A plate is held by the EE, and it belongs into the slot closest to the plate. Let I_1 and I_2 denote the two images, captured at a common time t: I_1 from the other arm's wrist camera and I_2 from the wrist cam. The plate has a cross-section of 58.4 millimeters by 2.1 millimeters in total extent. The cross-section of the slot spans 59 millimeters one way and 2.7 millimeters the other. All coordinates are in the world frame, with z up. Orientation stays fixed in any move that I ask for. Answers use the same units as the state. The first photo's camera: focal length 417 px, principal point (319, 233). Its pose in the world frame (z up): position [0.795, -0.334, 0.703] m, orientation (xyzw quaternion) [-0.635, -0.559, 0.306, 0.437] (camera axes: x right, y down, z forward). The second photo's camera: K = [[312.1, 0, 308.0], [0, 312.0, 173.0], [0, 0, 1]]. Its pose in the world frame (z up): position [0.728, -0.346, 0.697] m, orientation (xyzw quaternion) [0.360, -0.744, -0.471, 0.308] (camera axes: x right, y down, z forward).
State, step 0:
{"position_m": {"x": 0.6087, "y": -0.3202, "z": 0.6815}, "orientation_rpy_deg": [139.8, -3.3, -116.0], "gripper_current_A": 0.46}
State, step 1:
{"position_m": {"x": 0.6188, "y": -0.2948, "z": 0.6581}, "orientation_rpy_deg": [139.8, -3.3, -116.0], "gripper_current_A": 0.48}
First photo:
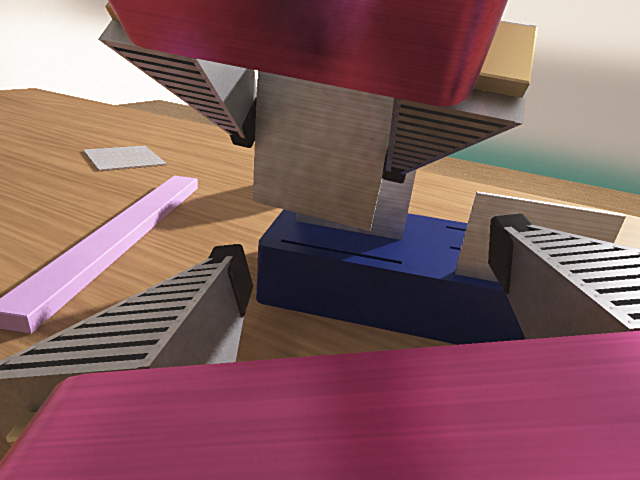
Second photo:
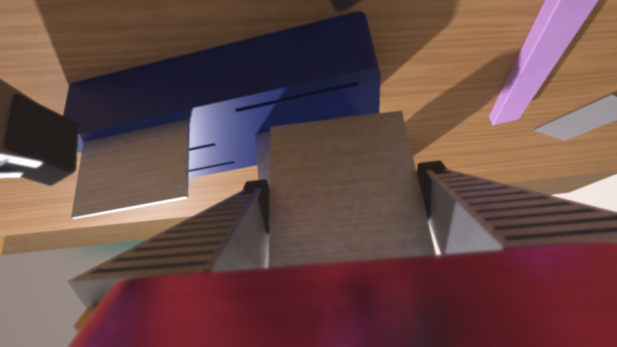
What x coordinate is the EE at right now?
0.6188 m
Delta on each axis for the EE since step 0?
{"x": 0.0101, "y": 0.0254, "z": -0.0234}
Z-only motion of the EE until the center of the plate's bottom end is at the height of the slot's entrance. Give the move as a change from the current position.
{"x": 0.0000, "y": 0.0000, "z": -0.0157}
